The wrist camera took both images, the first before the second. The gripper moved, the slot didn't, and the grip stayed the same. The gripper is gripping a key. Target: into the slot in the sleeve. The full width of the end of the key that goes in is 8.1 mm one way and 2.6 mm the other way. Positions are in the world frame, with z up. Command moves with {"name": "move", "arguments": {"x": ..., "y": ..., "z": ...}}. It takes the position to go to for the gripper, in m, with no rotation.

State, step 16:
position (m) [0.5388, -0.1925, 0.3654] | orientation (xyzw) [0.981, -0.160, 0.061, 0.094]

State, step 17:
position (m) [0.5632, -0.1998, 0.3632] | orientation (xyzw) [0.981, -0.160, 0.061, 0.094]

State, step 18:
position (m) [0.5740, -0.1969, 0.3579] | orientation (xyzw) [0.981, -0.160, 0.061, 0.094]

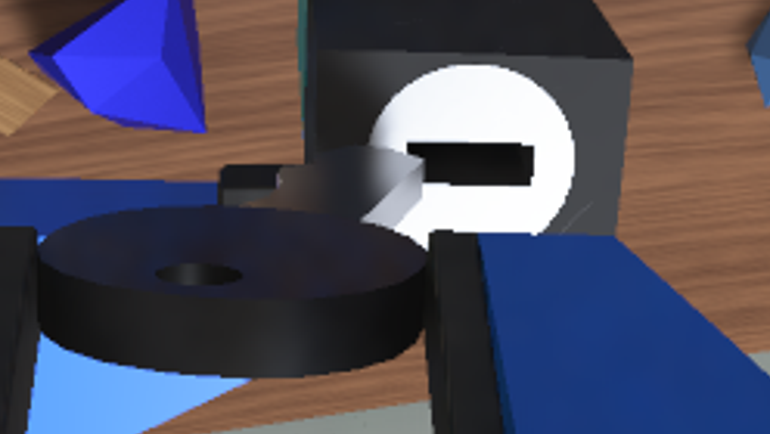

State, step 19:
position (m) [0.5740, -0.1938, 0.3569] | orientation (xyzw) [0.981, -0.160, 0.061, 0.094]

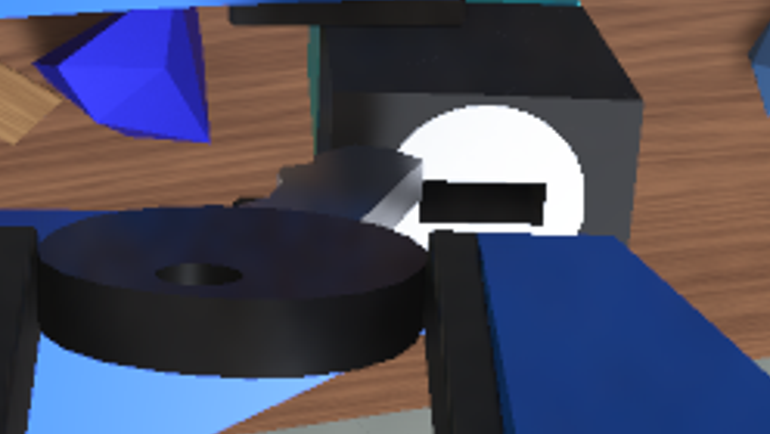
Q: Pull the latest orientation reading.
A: [0.981, -0.160, 0.061, 0.094]
